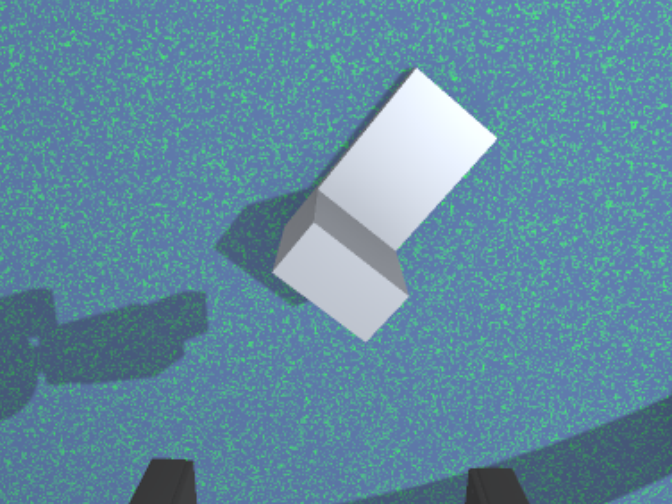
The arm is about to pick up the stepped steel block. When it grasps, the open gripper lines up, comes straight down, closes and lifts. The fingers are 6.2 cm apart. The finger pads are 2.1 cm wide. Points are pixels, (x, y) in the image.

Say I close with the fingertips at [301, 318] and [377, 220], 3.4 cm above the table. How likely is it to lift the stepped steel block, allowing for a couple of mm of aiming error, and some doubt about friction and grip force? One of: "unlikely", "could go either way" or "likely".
likely
